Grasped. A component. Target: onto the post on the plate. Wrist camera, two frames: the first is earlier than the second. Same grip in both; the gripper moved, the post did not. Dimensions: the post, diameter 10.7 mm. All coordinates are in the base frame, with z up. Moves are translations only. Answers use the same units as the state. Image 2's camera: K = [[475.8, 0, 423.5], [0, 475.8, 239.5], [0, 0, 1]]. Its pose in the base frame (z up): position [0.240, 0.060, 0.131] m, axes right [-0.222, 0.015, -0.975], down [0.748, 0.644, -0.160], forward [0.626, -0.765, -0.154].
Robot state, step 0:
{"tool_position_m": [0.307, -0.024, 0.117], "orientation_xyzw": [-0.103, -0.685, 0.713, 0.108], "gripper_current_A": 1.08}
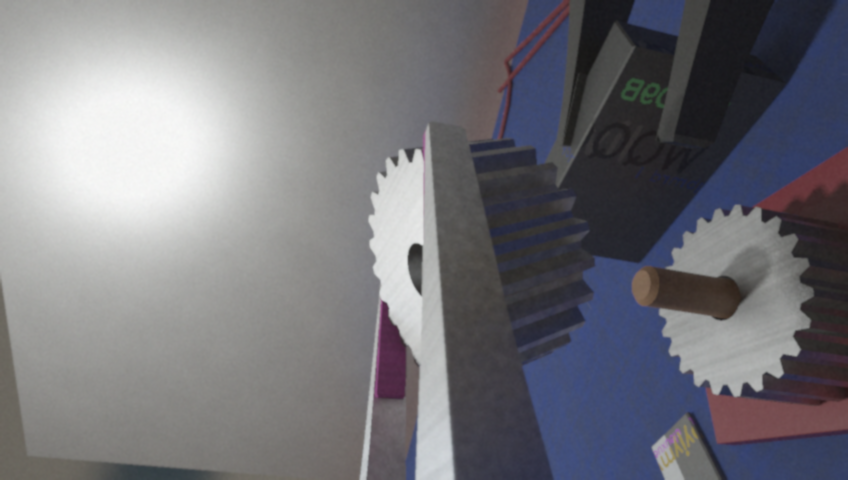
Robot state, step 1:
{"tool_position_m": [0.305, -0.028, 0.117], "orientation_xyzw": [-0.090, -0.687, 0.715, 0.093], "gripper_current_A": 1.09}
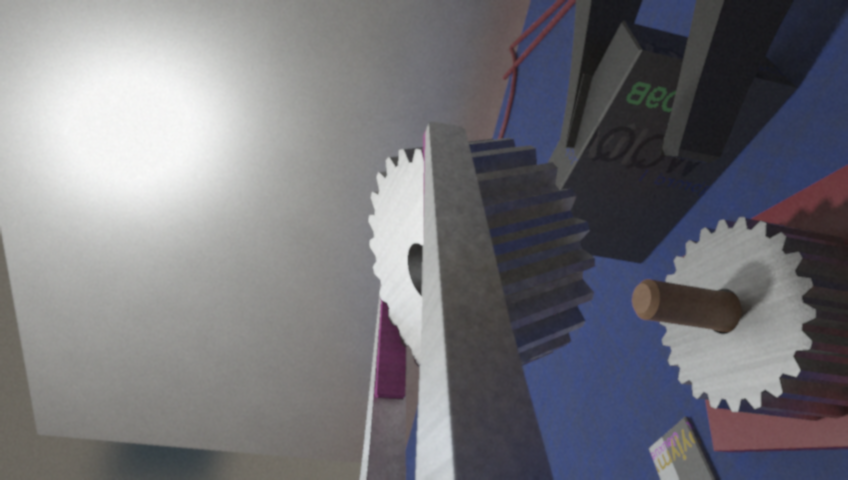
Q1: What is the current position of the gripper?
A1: [0.305, -0.028, 0.117]
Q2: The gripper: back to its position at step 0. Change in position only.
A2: [0.002, 0.004, 0.000]
